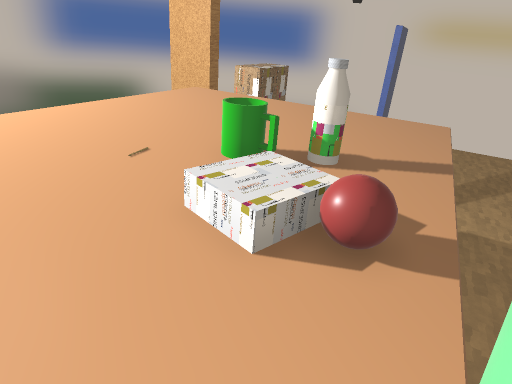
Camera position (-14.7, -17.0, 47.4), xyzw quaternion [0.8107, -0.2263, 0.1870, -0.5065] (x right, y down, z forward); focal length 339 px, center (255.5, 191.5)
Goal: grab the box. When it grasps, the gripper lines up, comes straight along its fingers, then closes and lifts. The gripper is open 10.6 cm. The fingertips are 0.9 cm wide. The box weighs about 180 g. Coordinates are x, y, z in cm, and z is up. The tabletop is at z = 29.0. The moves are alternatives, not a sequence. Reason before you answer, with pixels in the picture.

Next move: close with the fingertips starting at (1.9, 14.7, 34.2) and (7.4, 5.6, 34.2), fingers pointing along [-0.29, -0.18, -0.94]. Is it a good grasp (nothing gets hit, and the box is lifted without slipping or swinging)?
Open fingertips: (212, 164) and (303, 186)
Their height above the table: 5.2 cm
Way in: clear.
Between the pads: nothing. They close 0.5 cm short of it.
Answer: No

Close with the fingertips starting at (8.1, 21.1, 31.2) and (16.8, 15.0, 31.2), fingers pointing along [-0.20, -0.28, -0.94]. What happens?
Open fingertips: (230, 163) and (307, 169)
Their height above the table: 2.2 cm
Way in: clear.
The fingers overlap it by 0.4 cm from their tips.
They only catch its edge, so the first finger pushes it aside.
Answer: A finger catches its edge, and pushes it aside.
